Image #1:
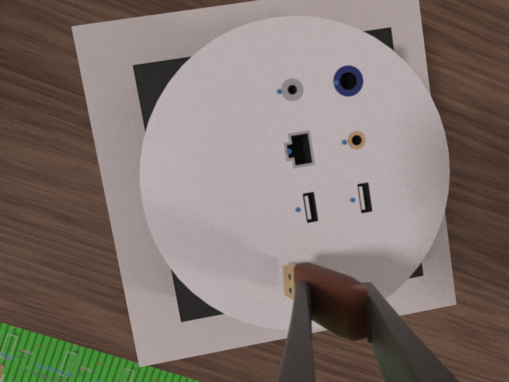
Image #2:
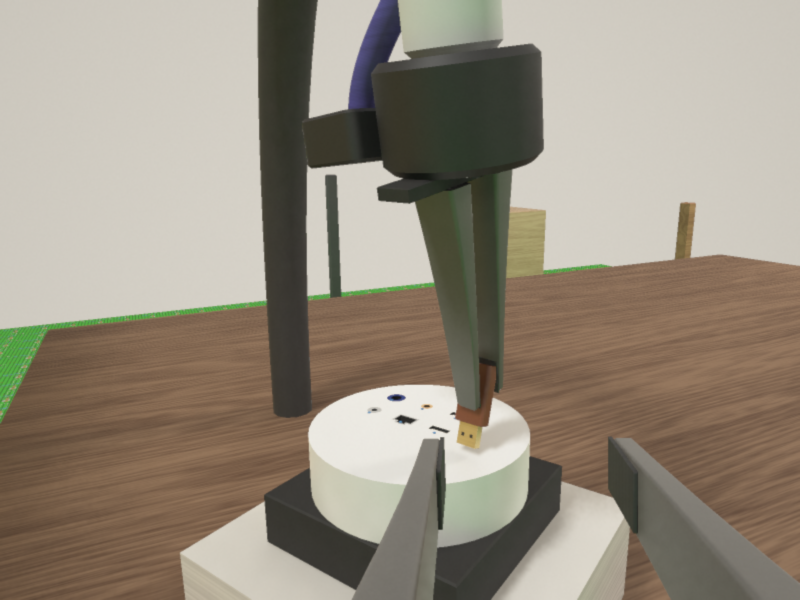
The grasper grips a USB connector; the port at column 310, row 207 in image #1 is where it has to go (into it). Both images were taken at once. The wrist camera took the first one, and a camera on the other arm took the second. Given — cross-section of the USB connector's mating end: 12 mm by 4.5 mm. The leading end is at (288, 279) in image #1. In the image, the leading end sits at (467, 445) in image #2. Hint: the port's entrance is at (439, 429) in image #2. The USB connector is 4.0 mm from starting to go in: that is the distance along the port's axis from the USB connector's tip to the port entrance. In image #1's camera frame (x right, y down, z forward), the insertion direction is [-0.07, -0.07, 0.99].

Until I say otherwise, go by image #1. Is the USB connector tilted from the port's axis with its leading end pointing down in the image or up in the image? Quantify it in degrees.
4° down
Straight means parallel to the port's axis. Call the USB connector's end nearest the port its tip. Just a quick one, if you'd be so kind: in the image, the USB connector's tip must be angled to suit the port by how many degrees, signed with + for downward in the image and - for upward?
-4°
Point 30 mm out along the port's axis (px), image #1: (331, 217)
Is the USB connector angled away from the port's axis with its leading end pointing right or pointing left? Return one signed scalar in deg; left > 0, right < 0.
18
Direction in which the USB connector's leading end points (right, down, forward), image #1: [-0.38, 0.00, 0.93]
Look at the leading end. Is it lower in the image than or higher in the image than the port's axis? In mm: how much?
28 mm lower
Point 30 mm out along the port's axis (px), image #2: (439, 380)
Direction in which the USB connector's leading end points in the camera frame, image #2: [-0.16, 0.99, -0.03]
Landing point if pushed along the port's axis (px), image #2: (467, 452)
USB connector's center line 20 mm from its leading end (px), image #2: (473, 407)
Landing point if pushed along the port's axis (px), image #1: (286, 276)
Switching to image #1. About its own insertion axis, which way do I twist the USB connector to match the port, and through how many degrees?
Counterclockwise, through 7 degrees.
